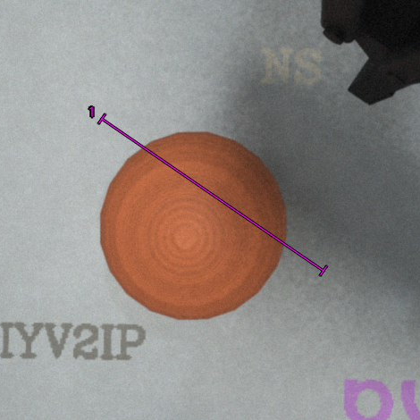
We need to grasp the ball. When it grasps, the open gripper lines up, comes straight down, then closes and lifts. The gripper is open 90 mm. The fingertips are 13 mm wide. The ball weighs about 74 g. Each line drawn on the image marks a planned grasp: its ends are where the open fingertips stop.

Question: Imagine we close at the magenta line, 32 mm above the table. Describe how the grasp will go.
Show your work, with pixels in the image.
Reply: Open fingertips: (101, 118) and (323, 270)
Way in: clear.
The fingers overlap it by 29 mm from their tips.
Width at the pads: 60 mm
Once gripped, the pads press on it about 20° from head-on.
Weight: about 74 g
Center of mass: (194, 223), 11 mm horizontally from the middle of where it's gripped
The pads can hold that.
Answer: It's held firmly, and lifts cleanly.
